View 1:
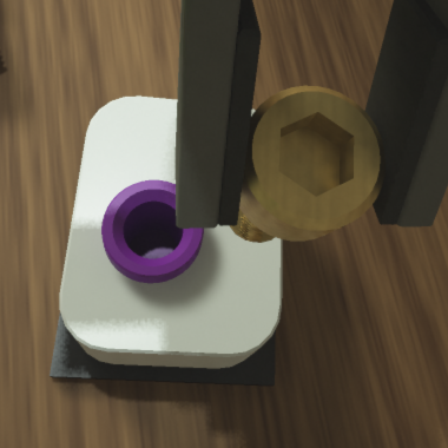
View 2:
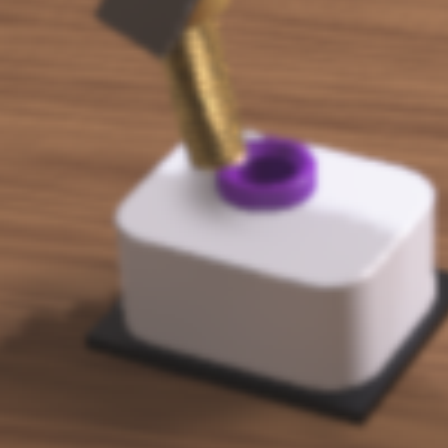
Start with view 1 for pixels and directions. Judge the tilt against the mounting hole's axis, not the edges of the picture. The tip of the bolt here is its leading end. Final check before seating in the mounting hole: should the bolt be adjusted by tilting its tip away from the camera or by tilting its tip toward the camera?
It should be adjusted by tilting its tip 9° toward the camera.
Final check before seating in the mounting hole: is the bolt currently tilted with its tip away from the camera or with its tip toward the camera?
It is tilted with its tip 9° away from the camera.
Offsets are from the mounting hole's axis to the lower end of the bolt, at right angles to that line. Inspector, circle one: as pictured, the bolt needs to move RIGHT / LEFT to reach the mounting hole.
Left
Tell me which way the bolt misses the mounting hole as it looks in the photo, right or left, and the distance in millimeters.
Right, 18.9 millimeters
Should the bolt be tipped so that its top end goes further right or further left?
left
